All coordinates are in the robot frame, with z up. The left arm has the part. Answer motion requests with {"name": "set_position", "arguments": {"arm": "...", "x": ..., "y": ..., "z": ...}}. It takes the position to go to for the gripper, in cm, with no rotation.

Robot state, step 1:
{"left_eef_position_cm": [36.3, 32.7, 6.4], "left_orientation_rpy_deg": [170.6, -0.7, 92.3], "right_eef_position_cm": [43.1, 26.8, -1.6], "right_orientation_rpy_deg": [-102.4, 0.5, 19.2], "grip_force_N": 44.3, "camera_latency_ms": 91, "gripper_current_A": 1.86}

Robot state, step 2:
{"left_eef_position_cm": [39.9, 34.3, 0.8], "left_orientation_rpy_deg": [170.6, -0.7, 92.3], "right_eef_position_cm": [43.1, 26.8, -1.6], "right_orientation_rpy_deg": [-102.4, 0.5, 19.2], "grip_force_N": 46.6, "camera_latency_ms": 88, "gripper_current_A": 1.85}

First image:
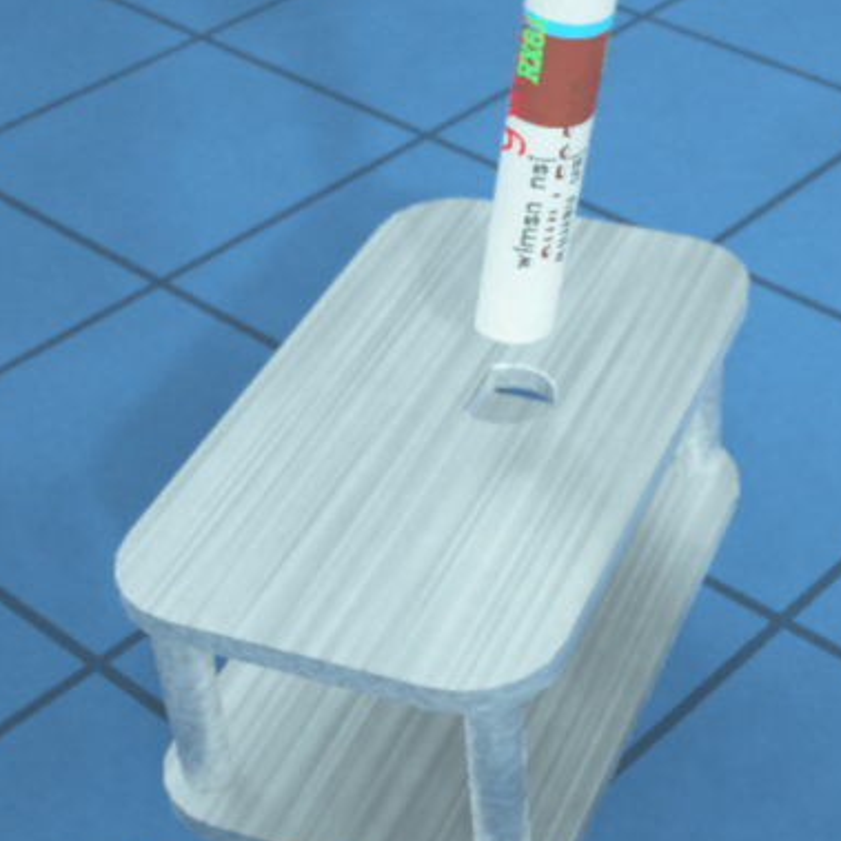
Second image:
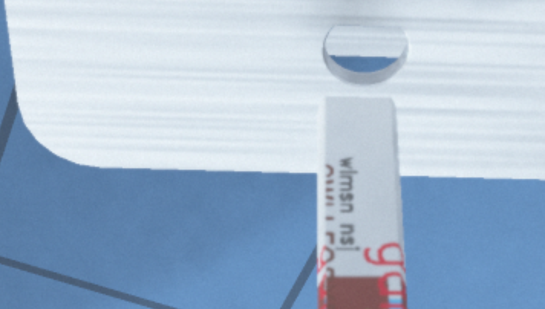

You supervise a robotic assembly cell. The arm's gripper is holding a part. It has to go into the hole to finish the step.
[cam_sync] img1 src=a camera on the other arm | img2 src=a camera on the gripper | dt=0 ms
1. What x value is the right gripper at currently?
43.1
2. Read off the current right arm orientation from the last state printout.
[-102.4, 0.5, 19.2]
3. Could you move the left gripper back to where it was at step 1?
{"name": "set_position", "arguments": {"arm": "left", "x": 36.3, "y": 32.7, "z": 6.4}}
